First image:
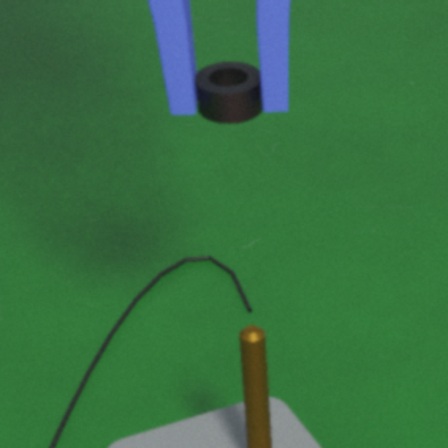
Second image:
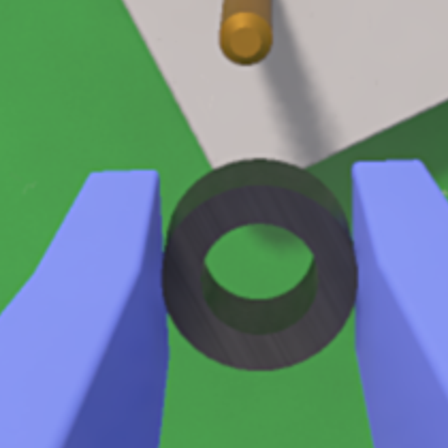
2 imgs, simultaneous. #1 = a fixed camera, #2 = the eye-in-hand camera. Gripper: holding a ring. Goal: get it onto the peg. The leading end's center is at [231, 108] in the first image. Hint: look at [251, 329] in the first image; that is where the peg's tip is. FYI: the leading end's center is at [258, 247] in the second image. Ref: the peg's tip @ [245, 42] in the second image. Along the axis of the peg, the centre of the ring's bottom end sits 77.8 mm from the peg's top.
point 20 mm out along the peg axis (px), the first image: [248, 277]
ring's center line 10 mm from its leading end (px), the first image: [228, 78]
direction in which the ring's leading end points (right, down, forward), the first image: [-0.03, 0.78, 0.63]
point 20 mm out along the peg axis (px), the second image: [244, 73]
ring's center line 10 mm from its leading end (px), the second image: [259, 278]
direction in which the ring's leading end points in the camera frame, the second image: [0.00, -0.31, 0.95]
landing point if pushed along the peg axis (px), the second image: [259, 73]
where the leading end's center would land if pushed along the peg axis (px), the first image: [246, 320]
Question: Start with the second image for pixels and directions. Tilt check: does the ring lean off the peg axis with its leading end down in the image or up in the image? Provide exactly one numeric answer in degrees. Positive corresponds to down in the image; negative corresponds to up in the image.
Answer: 2
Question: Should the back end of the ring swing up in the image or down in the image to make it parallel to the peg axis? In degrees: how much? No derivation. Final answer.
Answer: 2 degrees down
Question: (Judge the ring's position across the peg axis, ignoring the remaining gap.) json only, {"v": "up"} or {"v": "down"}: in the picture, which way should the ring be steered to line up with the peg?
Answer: {"v": "up"}
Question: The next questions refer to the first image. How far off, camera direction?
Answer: 5.1 mm too far from the camera.
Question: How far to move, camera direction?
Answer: 5.1 mm toward the camera.
